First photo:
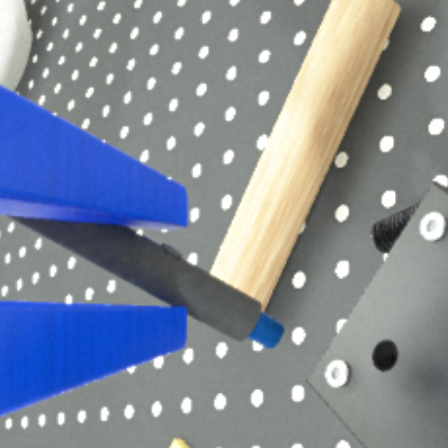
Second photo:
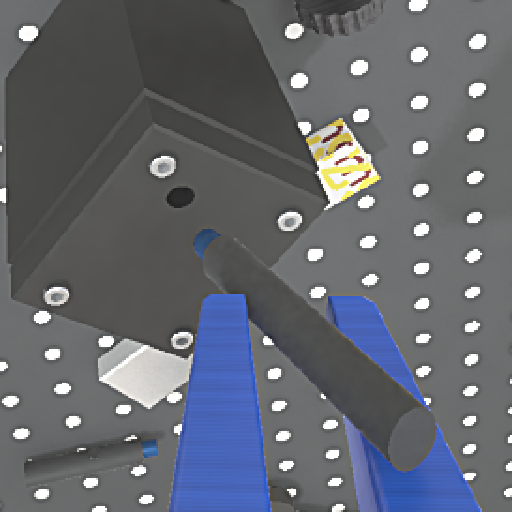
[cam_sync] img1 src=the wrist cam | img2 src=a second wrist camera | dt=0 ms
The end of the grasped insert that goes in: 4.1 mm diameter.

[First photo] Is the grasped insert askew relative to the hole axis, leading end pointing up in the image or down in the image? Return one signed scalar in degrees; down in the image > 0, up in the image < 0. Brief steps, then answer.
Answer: Leading end at [276, 337]
30 mm back along its center line: [84, 230]
If it were straight, that would be at [90, 296]
The difference has a component of 65.7 px up in the image
At about 8.33 px/mm, that's 65.7 / 8.33 = 7.9 mm
Its rear end leans asin(7.9 / 30) = 15° that way, so its leading end points down in the image
Answer: +15
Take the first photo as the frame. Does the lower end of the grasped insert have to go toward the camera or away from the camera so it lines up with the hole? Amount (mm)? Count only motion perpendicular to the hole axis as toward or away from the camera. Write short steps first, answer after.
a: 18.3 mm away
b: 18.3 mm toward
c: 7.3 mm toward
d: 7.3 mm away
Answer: The first photo: leading end at [276, 337], hole at [385, 355]
The second photo: leading end at [204, 240], hole at [180, 197]
Let g be the gap along the axis, d the offset away from the first photo's camera, and s the offset downward in the first photo
s ≈ 0.8 mm
In the first photo it looks 15.1 mm out along the axis: 0.62 g + 0.79 d = 15.1
In the second photo it looks 6.3 mm out along the axis: 0.74 g - 0.63 d - 0.23 s = 6.3
Solving: g = 15.0 mm, d = 7.3 mm
Answer: c
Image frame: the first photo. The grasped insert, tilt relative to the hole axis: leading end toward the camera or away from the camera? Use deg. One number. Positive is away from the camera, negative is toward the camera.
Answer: -21
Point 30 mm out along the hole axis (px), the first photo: [230, 320]
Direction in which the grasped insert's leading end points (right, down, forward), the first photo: [0.81, 0.45, 0.37]
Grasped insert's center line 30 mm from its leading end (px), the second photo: [346, 375]
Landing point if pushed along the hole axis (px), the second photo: [182, 162]
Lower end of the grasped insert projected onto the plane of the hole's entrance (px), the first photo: [346, 352]
